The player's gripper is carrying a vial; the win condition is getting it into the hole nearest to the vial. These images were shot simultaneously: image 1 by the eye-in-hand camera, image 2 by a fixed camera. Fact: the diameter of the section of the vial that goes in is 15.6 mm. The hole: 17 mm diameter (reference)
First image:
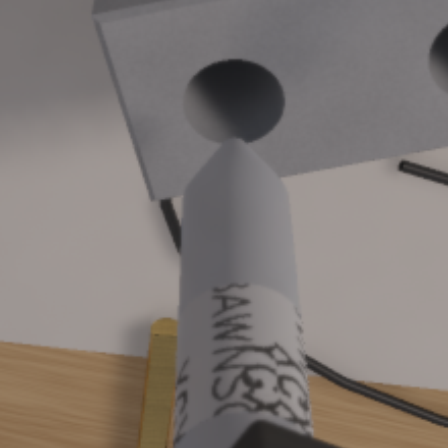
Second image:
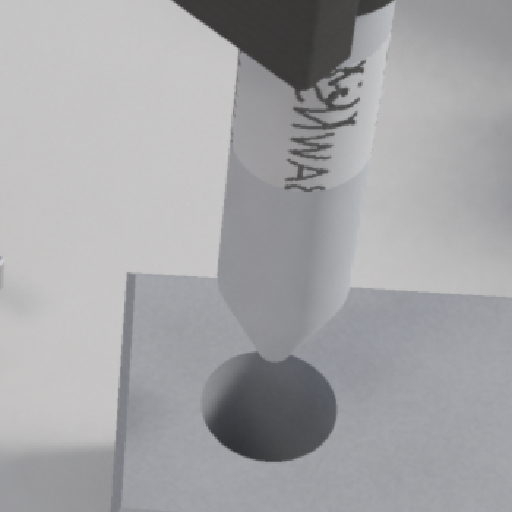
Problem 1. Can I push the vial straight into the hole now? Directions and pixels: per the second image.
Yes. It's lined up and straight, so guide it straight in.
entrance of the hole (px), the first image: (233, 103)
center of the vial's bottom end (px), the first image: (234, 148)
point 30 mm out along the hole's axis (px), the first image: (239, 218)
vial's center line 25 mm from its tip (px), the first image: (237, 254)
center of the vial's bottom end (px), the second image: (274, 349)
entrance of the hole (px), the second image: (268, 405)
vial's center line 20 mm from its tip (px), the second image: (287, 246)
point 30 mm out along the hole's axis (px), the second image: (289, 256)
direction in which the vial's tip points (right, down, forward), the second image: [0.01, 0.62, 0.78]
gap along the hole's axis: 12.3 mm
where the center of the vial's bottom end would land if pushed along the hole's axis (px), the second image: (265, 407)
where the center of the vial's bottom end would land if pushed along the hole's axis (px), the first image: (232, 105)
